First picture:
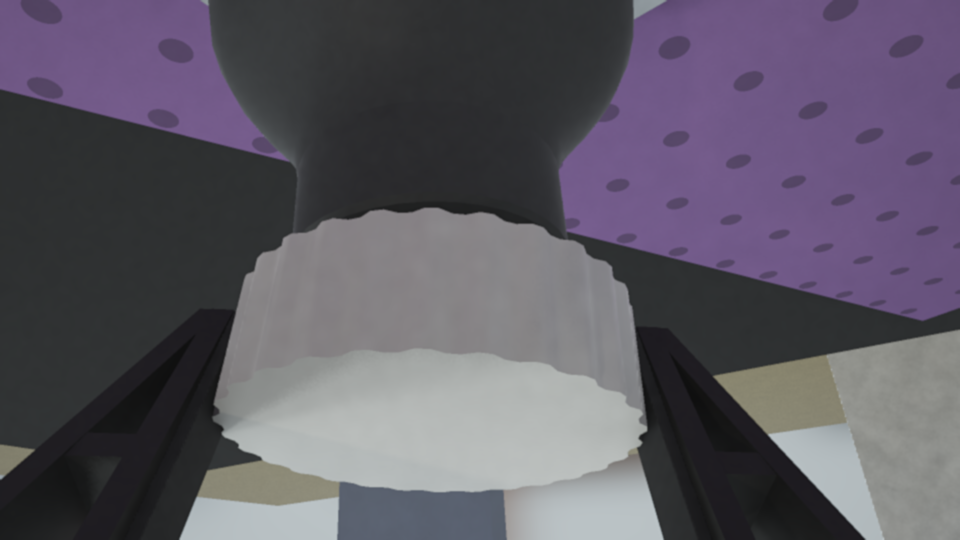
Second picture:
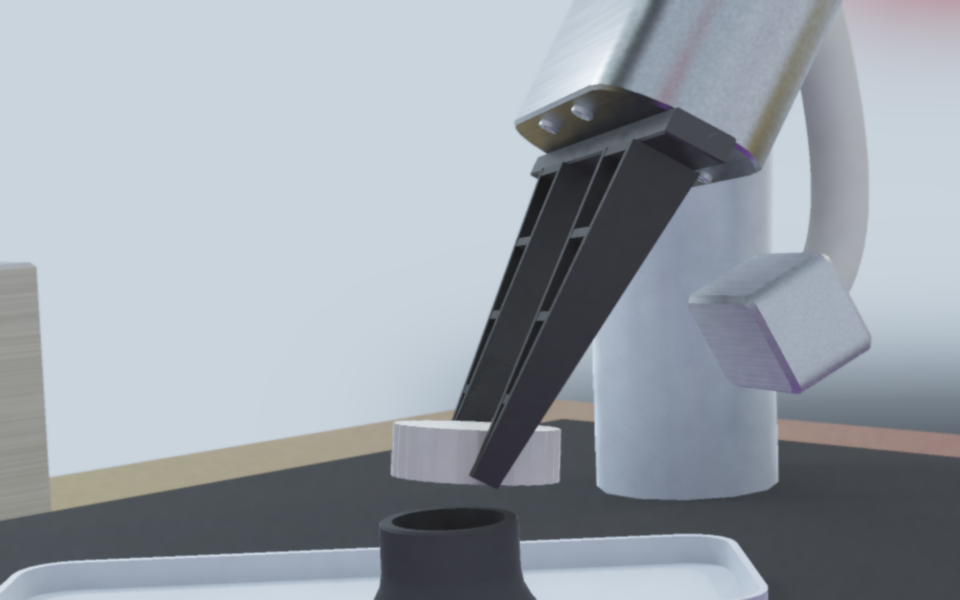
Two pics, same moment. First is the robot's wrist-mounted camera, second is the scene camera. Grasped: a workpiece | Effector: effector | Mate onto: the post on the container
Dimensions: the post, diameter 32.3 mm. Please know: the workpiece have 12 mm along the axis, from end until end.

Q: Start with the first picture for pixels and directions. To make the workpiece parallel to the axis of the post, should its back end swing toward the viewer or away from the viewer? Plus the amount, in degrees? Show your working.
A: If it were straight, the workpiece would be seen about 68° from end-on
It's seen about 62° from end-on
Its back end leans 68 - 62 = 6° toward the viewer, so its leading end points away from the viewer
Answer: Away, 6°

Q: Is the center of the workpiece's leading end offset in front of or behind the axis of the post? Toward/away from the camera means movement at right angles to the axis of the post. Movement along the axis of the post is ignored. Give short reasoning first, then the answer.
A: The first picture: leading end at (439, 324), post at (432, 273)
The second picture: leading end at (475, 477), post at (448, 519)
Let g be the gap along the axis, d the offset away from the first picture's camera, and s the offset to the right in the first picture
s ≈ 0.6 mm
In the first picture it looks 5.3 mm out along the axis: 0.89 g + 0.45 d = 5.3
In the second picture it looks 6.4 mm across the axis (right is positive): -0.98 d + 0.18 s = 6.4
Solving: g = 9.2 mm, d = -6.4 mm
Answer: In front

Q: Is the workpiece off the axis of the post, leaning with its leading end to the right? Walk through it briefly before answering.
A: Leading end at (439, 324)
10 mm back along its center line: (433, 419)
If it were straight, that would be at (441, 422)
The difference has a component of 7.7 px to the left
At about 10.57 px/mm, that's 7.7 / 10.57 = 0.7 mm
Its back end leans asin(0.7 / 10) = 4° that way, so its leading end points to the right
Answer: Yes
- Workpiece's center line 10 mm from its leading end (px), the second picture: (476, 434)
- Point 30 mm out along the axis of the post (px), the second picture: (443, 389)
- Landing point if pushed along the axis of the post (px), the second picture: (476, 517)
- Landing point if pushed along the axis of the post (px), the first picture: (436, 246)

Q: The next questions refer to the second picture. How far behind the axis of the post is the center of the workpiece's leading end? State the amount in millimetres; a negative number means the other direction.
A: 0.7

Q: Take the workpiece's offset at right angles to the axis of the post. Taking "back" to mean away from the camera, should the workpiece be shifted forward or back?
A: forward

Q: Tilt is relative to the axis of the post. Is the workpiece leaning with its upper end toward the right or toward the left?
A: Its upper end is leaning toward the right.

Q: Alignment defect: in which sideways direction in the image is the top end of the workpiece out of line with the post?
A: Right
